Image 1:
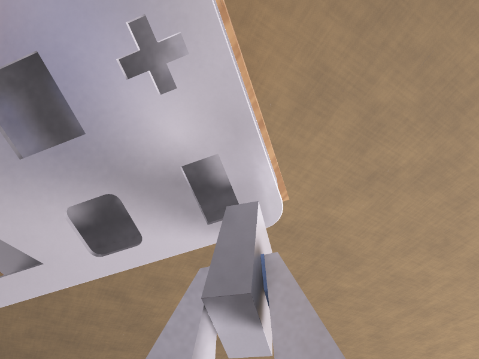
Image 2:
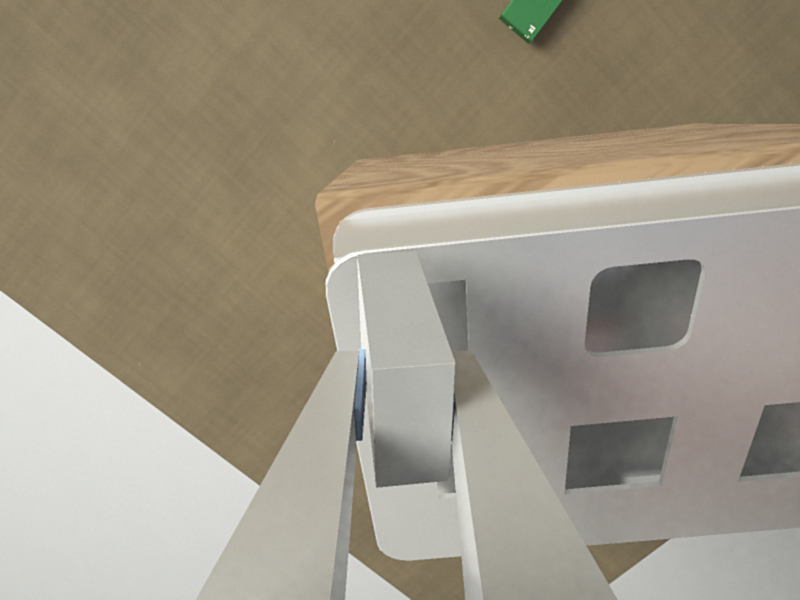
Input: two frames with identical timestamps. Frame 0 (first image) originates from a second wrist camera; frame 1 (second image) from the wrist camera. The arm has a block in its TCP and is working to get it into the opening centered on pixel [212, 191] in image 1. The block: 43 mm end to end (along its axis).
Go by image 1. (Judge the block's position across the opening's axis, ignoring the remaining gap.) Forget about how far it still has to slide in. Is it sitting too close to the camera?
No
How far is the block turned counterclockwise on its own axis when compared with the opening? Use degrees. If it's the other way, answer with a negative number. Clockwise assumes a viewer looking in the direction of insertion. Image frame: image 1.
-6
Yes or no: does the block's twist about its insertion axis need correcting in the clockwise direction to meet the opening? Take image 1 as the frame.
No
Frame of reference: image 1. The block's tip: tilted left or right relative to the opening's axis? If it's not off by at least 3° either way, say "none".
Right
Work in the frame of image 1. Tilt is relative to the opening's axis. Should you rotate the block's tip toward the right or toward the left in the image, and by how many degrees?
Toward the left, 4°
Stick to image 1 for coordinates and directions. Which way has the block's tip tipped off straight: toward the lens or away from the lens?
Toward the lens, by 5°.
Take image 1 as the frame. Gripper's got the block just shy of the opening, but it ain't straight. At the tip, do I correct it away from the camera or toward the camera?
Away
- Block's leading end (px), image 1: (250, 229)
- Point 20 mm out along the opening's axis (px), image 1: (205, 214)
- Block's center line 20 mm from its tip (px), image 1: (246, 265)
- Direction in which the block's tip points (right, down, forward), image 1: [0.09, -0.45, 0.89]
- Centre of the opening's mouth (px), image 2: (436, 330)
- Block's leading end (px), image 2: (387, 302)
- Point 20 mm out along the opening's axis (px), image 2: (442, 380)
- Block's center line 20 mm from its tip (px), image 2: (397, 350)
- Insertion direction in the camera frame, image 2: [-0.03, -0.54, 0.84]
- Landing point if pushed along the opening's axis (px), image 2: (387, 279)
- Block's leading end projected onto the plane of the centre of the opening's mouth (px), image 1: (250, 216)
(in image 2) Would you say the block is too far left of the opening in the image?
Yes
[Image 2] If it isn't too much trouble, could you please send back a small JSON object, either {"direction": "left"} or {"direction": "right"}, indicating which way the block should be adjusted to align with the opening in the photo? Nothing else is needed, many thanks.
{"direction": "right"}
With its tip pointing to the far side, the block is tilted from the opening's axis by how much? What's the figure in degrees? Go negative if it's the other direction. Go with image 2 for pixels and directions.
3
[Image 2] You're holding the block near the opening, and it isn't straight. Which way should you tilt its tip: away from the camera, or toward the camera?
toward
